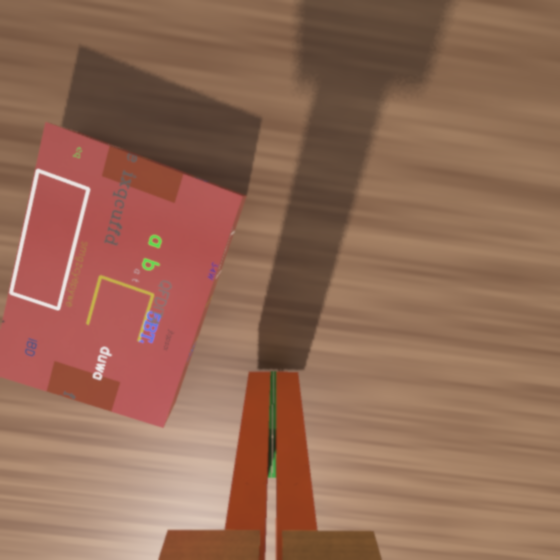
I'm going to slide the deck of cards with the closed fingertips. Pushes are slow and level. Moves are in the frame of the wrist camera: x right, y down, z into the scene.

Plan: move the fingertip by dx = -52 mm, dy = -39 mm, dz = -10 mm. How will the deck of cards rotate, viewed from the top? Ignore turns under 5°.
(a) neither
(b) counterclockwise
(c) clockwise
a

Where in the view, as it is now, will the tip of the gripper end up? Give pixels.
[136, 296]

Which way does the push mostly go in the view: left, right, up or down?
left

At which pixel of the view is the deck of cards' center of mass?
[120, 283]

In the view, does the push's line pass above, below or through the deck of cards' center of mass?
Through it
